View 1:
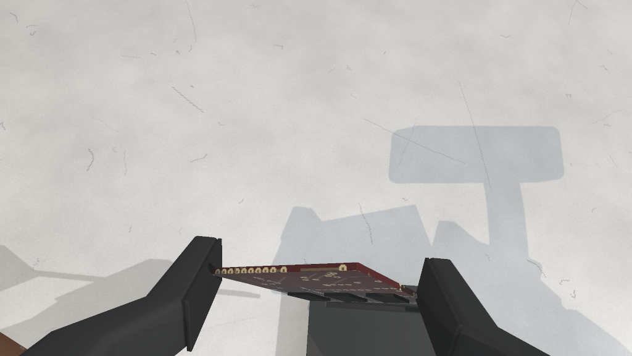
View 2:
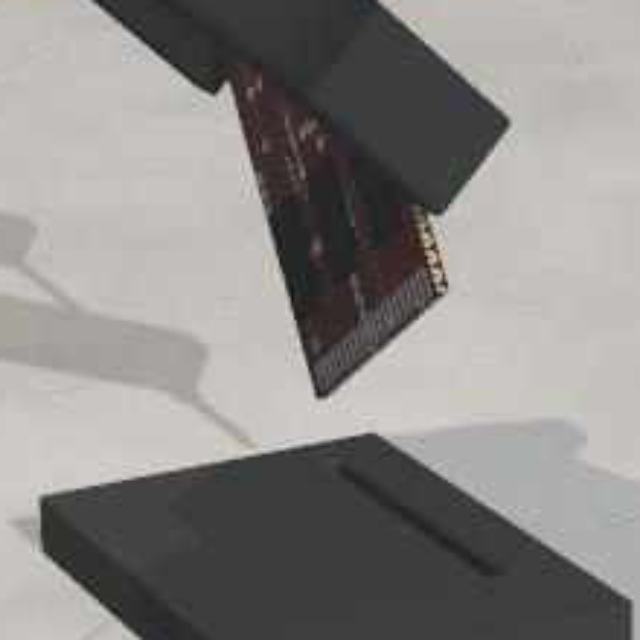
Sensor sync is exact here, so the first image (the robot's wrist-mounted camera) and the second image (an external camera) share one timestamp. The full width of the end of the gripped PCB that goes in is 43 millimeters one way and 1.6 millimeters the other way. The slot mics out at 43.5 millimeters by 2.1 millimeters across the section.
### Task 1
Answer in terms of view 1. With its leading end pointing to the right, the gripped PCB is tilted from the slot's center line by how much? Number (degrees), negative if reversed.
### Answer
34
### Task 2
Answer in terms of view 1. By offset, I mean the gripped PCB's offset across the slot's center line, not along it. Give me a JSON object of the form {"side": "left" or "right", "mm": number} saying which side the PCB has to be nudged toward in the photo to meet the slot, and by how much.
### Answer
{"side": "right", "mm": 7.9}
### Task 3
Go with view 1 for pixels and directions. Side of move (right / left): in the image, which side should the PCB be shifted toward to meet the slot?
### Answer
Right
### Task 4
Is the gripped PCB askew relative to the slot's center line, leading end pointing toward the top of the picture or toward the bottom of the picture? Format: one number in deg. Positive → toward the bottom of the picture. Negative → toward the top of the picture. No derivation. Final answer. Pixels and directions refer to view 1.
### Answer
3
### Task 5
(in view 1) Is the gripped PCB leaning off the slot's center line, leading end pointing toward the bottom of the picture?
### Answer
Yes
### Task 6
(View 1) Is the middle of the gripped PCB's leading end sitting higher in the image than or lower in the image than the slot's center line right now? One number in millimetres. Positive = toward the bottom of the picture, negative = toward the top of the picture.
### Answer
-0.8
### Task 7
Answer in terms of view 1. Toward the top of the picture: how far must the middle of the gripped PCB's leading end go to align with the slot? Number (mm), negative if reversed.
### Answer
-0.8
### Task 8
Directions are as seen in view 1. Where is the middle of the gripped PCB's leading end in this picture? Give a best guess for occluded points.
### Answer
(369, 300)
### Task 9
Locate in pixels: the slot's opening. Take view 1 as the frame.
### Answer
(378, 306)
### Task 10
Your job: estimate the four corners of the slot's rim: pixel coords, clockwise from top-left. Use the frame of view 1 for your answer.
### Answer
(326, 300), (430, 307), (430, 312), (326, 305)
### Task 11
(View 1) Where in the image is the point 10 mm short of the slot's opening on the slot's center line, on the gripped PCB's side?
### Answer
(384, 304)
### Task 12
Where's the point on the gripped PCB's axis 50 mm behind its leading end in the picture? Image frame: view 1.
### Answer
(289, 274)
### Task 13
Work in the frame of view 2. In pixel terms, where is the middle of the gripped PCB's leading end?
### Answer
(380, 348)
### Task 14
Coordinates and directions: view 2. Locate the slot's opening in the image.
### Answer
(411, 514)
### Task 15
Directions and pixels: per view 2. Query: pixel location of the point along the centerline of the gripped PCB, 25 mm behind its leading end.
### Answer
(327, 160)
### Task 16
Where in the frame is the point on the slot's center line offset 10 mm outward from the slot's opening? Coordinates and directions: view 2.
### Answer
(409, 437)
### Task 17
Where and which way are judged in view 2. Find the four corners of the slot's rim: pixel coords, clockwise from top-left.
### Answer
(325, 461), (340, 458), (506, 572), (490, 575)
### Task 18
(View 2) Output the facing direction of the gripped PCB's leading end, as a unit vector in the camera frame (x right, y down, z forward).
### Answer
[0.24, 0.90, -0.36]
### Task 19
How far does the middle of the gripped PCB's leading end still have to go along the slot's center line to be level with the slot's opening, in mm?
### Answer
19.1 mm
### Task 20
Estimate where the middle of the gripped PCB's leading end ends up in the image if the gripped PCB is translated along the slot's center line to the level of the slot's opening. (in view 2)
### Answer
(384, 493)
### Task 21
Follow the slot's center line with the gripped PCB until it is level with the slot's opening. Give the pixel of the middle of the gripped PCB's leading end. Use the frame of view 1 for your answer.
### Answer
(359, 304)
